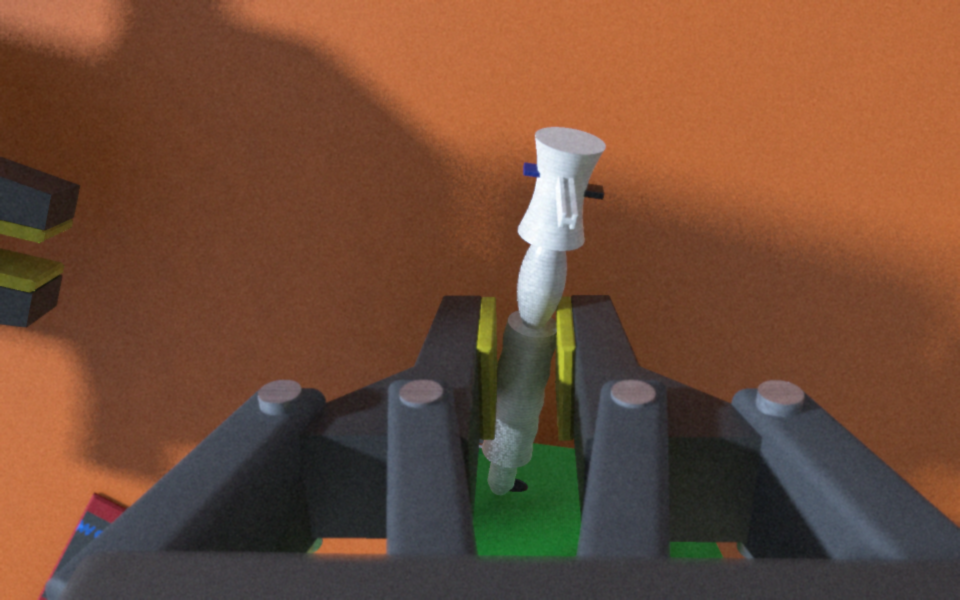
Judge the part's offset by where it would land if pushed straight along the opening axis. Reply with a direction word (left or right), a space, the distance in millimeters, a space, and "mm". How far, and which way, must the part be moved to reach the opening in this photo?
right 2.0 mm
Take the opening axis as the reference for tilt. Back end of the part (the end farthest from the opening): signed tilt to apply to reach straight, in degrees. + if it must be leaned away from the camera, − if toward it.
16.7°
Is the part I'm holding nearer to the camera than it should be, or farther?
It's nearer than it should be.
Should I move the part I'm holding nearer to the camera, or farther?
I should move it farther.
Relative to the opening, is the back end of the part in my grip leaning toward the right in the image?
Yes
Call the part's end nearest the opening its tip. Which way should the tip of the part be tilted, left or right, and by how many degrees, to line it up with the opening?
Right, 2.2 degrees
